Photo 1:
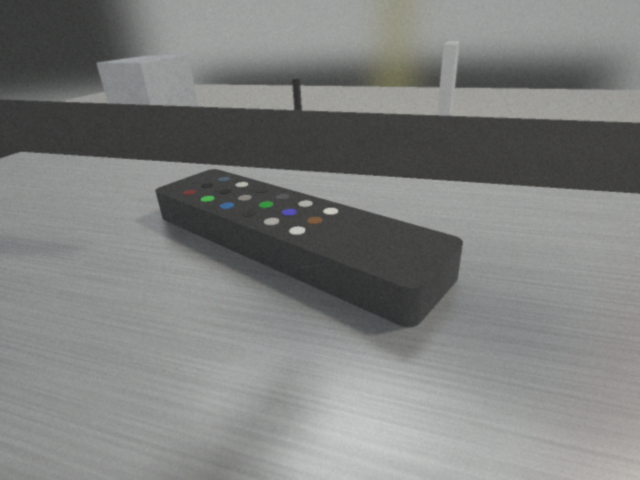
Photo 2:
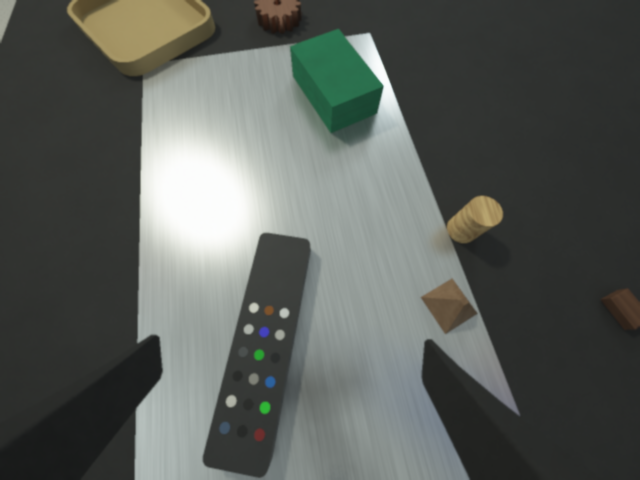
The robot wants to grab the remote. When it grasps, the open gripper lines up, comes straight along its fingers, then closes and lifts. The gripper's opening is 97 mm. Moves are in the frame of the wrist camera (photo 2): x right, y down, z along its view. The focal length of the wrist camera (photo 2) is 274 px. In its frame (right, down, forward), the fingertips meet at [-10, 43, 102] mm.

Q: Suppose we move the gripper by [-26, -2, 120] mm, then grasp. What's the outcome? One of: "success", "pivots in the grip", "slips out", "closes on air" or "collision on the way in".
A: success
